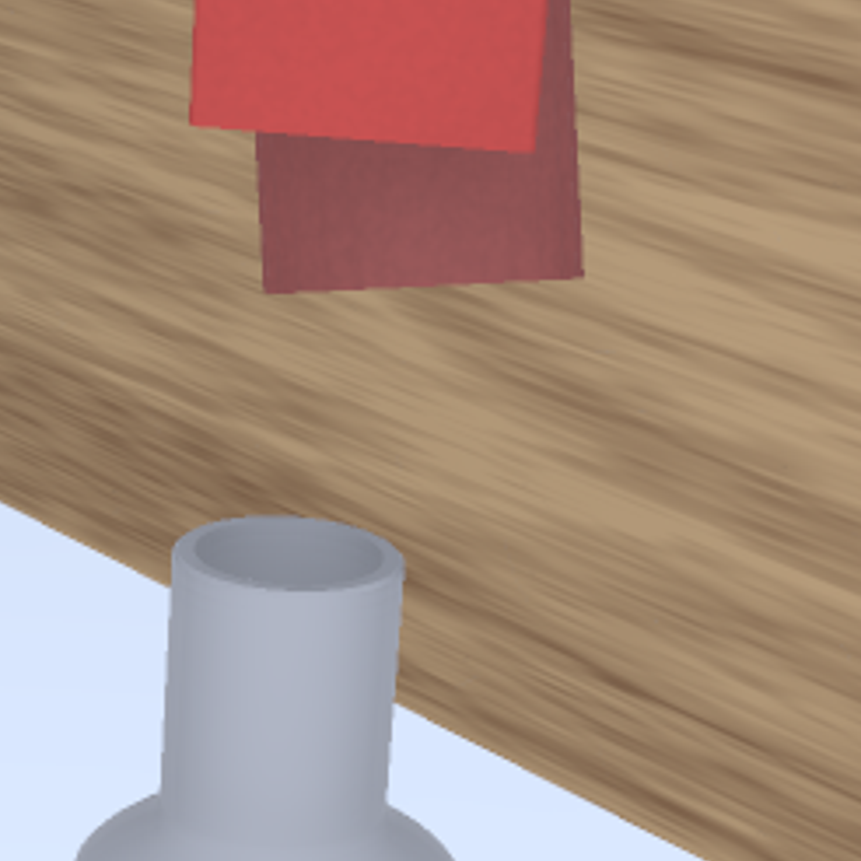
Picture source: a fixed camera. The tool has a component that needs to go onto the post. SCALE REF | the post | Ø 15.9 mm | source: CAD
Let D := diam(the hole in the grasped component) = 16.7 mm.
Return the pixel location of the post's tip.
[289, 552]

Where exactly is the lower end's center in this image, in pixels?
[424, 286]

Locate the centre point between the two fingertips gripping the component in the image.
[371, 88]

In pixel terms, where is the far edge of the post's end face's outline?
[294, 515]

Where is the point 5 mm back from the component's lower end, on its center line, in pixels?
[420, 212]

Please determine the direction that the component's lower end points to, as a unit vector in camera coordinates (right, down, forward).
[0.05, 1.00, 0.04]

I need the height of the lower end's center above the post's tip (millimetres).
19 mm

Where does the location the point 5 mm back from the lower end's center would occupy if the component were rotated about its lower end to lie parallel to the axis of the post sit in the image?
[429, 214]

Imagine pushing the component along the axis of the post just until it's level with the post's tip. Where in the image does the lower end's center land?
[404, 552]

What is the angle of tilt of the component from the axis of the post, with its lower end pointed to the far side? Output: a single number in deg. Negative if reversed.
-14

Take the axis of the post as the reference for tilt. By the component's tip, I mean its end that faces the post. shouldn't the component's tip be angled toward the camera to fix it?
no

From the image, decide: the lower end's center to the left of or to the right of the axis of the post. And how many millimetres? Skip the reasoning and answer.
Right, 8 mm

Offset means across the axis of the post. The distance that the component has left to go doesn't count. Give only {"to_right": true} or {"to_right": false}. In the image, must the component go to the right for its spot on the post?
{"to_right": false}

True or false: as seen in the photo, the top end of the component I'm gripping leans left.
True

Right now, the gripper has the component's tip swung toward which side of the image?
Right

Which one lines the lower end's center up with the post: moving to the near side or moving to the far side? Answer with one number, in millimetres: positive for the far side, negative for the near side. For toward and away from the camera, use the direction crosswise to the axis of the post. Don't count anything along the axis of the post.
-1

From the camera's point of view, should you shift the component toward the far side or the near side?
The near side

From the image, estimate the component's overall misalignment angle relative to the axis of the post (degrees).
16 degrees
